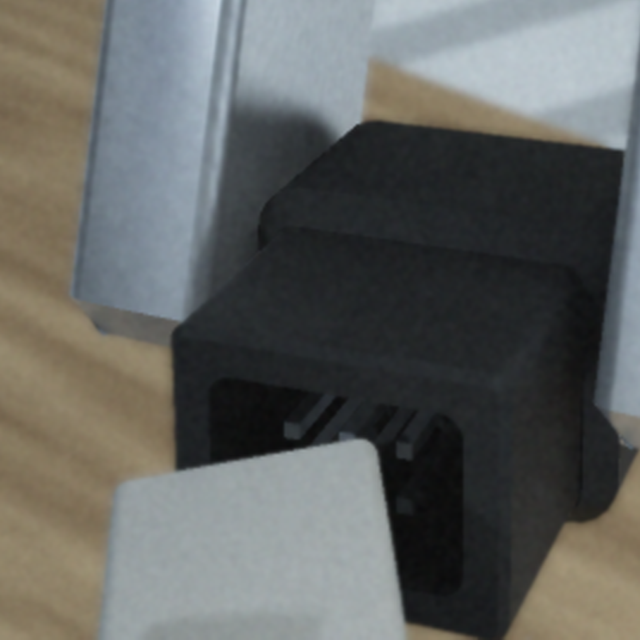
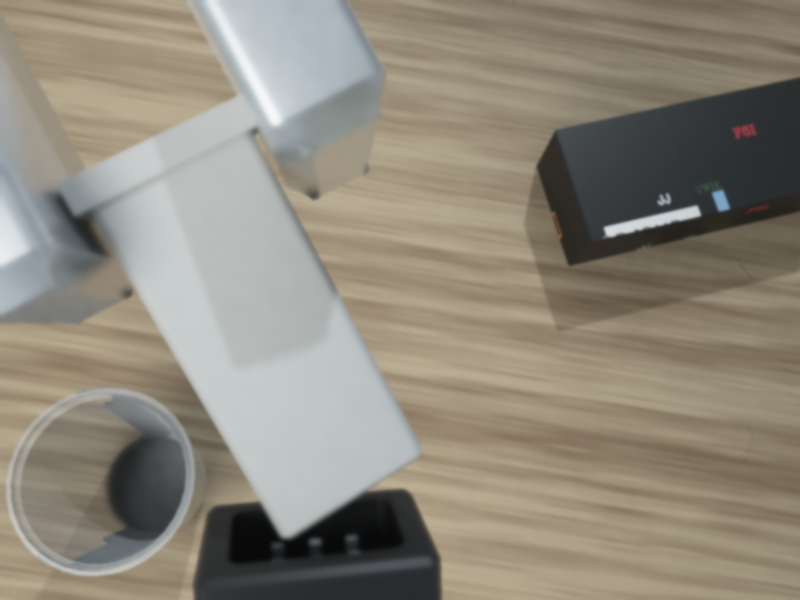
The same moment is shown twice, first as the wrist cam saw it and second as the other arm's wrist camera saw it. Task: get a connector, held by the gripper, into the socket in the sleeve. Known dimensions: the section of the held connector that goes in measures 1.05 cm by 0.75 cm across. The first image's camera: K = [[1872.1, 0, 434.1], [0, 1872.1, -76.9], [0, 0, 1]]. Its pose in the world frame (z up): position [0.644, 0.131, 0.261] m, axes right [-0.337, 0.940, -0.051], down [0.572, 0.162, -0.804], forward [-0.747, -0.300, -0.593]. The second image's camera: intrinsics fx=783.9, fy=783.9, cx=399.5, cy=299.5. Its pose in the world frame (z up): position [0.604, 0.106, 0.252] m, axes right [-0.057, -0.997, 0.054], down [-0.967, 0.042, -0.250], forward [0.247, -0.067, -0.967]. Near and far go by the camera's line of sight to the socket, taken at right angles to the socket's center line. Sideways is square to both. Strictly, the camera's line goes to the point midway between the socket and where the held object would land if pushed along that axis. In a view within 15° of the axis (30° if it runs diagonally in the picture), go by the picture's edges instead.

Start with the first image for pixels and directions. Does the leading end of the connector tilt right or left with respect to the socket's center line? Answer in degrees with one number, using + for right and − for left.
-21.5

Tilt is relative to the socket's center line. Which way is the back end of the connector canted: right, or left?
It's canted right.
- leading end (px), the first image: [257, 538]
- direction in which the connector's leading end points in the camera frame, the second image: [0.46, 0.87, 0.18]

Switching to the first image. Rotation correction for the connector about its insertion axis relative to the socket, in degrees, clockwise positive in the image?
+7.8

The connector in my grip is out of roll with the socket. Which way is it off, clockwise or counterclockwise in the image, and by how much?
Counterclockwise, by 7.8°.
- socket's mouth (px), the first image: [333, 486]
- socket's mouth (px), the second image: [314, 528]
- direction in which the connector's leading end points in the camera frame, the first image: [-0.11, -0.25, 0.96]

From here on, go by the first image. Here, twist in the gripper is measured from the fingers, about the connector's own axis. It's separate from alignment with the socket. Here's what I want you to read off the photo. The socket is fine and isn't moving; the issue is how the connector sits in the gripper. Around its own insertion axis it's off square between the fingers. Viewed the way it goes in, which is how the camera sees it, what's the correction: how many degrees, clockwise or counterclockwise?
7.8 degrees clockwise

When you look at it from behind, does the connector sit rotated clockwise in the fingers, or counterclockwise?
counterclockwise
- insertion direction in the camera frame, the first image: [0.33, -0.22, 0.92]
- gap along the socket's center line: 2 mm
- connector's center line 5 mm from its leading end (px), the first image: [259, 613]
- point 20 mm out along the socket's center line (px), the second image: [299, 225]
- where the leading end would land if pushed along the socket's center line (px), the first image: [282, 507]
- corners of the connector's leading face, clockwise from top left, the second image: [271, 506], [396, 429], [427, 454], [285, 544]
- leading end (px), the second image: [345, 482]
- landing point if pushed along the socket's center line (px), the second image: [347, 516]
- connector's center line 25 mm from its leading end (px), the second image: [157, 148]

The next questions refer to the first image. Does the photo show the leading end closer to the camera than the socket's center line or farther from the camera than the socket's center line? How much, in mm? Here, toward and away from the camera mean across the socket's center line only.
farther, 2 mm

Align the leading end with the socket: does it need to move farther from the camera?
no

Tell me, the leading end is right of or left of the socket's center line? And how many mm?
left, 1 mm

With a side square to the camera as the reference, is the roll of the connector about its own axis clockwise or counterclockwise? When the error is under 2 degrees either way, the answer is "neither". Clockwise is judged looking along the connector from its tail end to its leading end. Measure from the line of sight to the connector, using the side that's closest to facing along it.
counterclockwise

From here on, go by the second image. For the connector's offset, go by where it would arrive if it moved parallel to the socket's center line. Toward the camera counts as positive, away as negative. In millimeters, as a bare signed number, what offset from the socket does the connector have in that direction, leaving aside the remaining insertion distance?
-2
